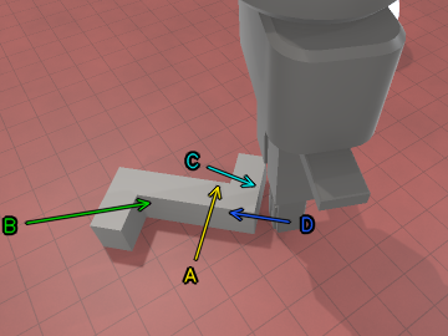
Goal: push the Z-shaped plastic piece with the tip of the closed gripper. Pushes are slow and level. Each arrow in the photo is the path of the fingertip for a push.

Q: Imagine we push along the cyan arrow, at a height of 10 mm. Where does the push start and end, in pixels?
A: From (208, 167) to (253, 184)

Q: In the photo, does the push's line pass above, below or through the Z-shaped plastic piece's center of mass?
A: Above it

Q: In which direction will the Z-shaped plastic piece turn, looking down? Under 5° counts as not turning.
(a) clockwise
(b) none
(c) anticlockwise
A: a
